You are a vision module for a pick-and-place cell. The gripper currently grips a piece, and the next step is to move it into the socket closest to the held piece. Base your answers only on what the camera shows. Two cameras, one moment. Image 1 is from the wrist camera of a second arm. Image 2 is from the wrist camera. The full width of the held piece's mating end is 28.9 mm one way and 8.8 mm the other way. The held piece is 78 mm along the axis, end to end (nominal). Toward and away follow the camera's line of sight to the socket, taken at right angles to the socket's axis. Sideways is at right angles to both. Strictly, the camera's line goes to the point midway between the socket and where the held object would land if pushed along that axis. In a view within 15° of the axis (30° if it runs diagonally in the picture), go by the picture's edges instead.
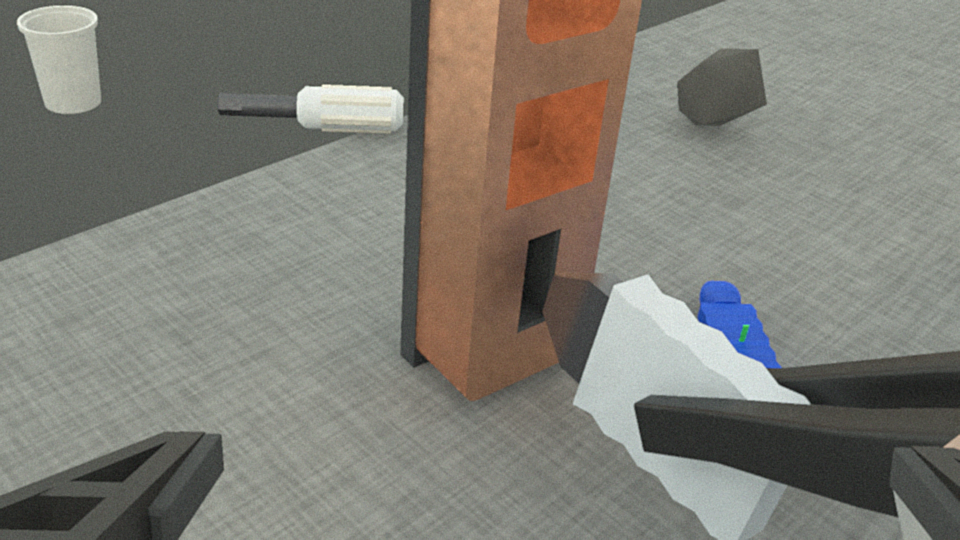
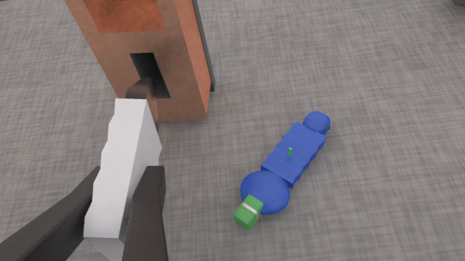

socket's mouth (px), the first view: [538, 281]
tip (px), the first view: [553, 292]
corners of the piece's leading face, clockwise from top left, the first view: [553, 275], [563, 272], [552, 308], [542, 311]
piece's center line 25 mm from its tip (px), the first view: [616, 346]
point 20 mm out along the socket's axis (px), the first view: [586, 320]
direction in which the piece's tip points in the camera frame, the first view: [-0.60, -0.55, 0.58]
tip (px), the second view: [149, 86]
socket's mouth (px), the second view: [151, 77]
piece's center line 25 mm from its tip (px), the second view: [140, 130]
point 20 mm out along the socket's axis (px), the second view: [143, 109]
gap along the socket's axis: 6 mm
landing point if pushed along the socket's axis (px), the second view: [151, 76]
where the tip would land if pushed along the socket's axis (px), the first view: [539, 281]

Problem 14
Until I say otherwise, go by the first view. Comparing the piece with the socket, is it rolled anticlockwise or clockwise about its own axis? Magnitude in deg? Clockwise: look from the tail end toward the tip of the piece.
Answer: 7° clockwise

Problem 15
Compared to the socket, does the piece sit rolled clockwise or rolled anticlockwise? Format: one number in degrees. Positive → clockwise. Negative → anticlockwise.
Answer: 7

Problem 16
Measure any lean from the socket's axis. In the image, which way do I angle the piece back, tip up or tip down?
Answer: Tip down

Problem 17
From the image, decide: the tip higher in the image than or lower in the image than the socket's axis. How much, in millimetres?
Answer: 0 mm

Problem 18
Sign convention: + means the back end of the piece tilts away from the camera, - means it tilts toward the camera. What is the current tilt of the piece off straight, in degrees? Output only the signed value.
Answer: +3

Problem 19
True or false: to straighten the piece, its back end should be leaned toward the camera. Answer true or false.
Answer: true

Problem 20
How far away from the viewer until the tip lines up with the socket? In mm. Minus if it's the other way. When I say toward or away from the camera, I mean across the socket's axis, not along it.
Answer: 0
